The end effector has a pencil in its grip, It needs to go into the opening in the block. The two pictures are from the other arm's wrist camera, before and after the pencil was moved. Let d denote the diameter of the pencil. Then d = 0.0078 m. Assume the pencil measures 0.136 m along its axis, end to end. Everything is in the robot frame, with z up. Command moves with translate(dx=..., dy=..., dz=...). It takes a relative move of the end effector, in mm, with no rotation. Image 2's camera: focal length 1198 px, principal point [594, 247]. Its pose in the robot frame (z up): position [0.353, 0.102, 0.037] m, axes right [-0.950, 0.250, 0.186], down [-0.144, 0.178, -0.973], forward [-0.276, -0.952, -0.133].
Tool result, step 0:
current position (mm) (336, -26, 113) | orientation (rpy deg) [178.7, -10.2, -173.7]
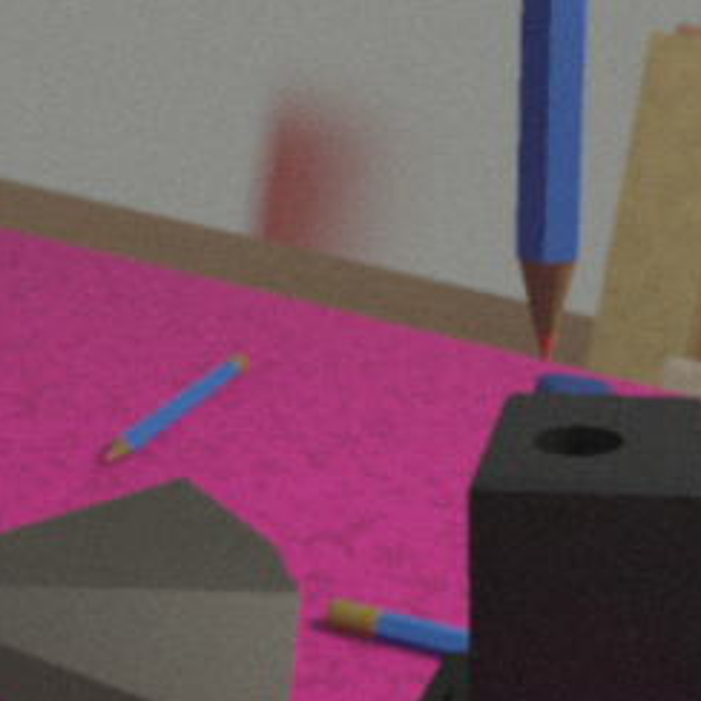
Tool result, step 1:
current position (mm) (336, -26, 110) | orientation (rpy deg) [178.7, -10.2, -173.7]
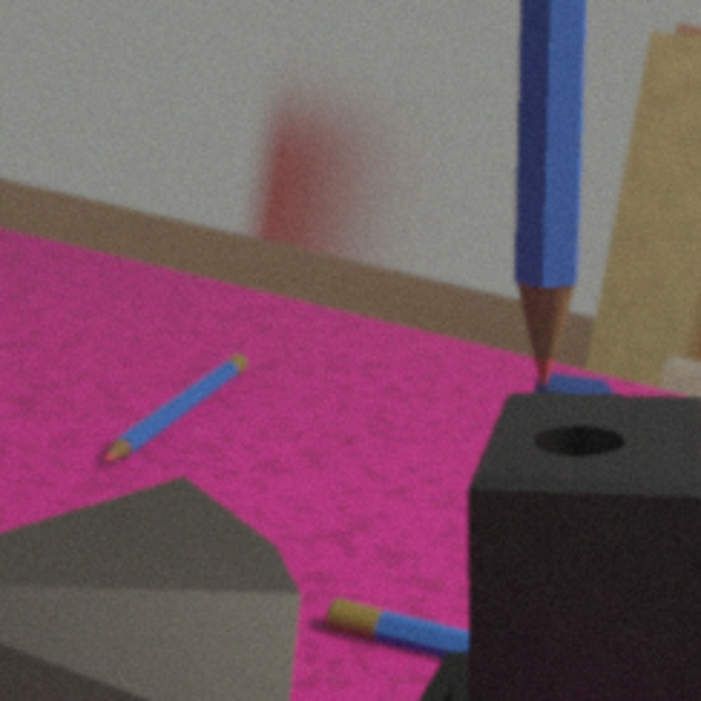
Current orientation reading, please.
[178.7, -10.2, -173.7]
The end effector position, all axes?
(336, -26, 110)
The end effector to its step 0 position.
translate(dx=0, dy=0, dz=3)
